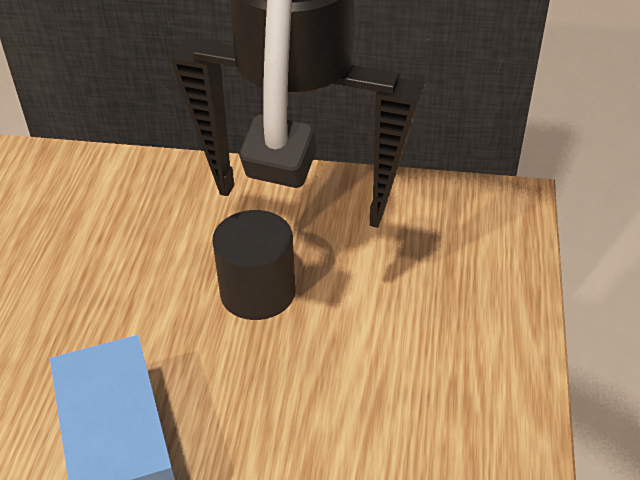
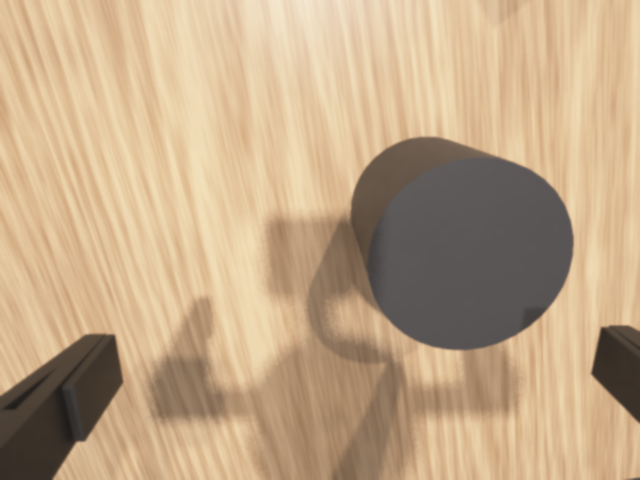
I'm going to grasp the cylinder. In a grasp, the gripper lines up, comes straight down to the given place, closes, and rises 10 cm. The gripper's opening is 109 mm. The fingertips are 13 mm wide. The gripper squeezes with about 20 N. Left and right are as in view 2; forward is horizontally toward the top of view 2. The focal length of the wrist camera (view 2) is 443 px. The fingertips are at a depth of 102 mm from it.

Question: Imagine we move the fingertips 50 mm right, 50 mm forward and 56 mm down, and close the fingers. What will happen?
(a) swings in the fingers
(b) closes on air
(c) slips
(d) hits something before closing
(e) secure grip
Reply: b
